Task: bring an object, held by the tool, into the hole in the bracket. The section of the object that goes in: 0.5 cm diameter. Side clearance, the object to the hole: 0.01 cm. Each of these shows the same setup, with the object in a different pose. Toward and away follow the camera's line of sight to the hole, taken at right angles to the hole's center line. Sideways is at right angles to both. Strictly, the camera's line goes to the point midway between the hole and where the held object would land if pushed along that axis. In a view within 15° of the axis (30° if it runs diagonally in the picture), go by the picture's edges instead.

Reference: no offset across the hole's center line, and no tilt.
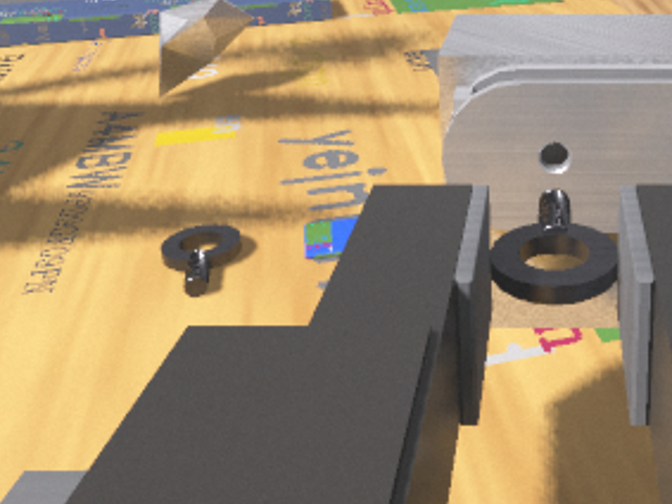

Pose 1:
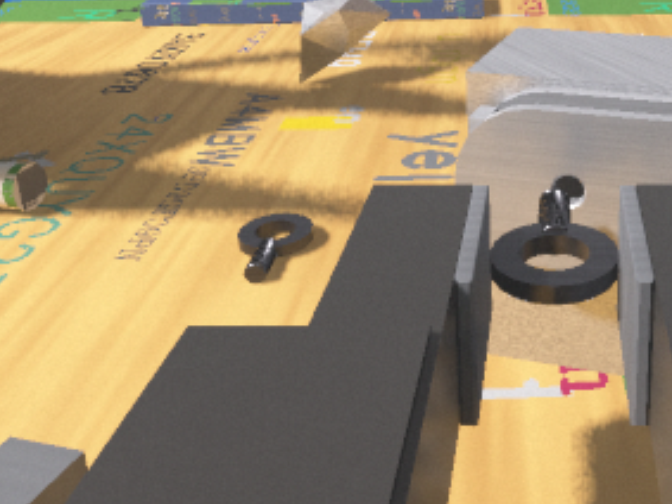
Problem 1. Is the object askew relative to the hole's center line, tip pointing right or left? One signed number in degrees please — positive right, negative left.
-13
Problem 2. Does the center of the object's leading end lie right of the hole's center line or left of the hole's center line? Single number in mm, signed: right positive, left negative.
-1.0
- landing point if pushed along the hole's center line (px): [564, 185]

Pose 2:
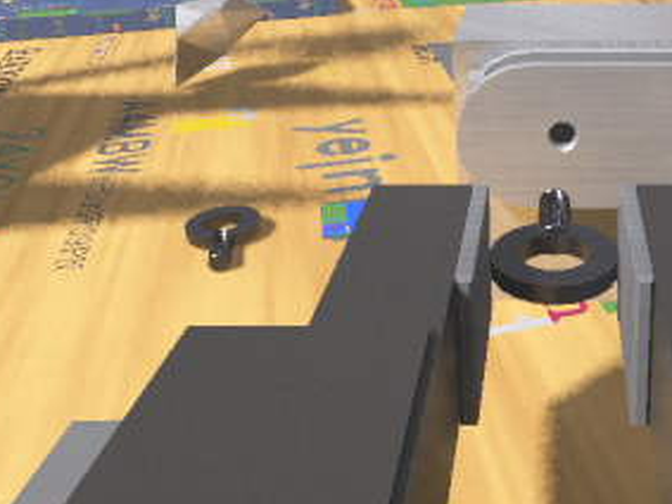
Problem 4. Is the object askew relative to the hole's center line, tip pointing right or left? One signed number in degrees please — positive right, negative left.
0
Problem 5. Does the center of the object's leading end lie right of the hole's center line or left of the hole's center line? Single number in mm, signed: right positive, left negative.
-1.5
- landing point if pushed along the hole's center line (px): [554, 136]

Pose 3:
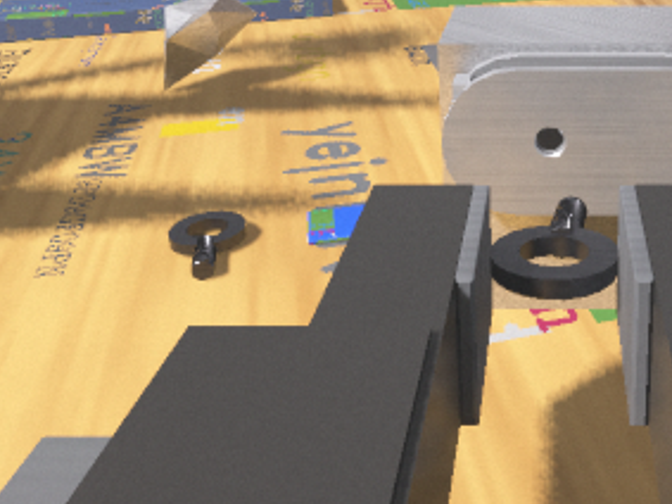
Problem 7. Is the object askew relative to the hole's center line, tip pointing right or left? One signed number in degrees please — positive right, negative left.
9
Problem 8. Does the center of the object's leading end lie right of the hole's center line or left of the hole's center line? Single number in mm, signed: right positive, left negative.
3.5
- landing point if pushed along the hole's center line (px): [569, 151]
